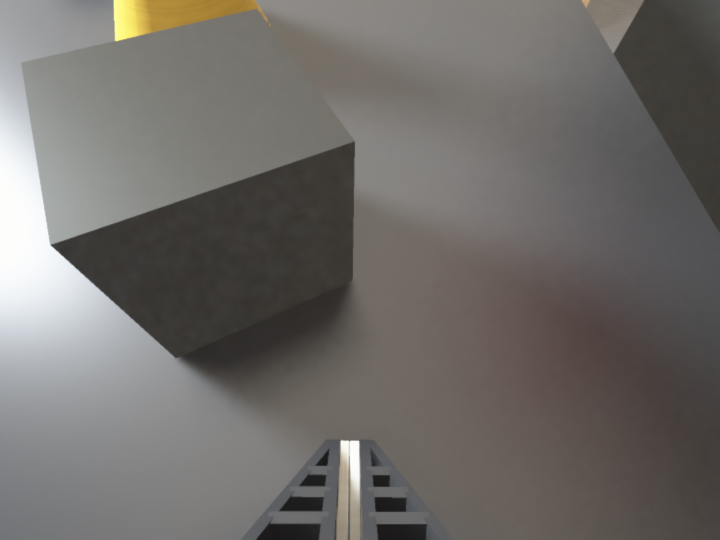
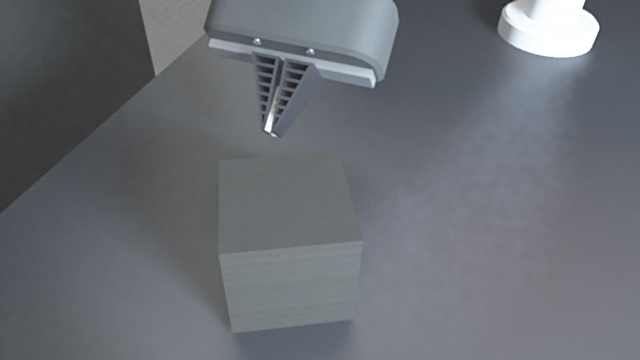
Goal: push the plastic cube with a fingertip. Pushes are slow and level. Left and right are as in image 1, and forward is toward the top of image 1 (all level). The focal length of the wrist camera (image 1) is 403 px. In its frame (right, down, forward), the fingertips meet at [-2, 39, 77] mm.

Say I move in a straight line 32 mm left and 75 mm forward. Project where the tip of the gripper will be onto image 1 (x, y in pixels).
[239, 180]

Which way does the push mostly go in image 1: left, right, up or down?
up

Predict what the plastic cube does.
It slides, and turns counterclockwise by about 15° (seen from above).
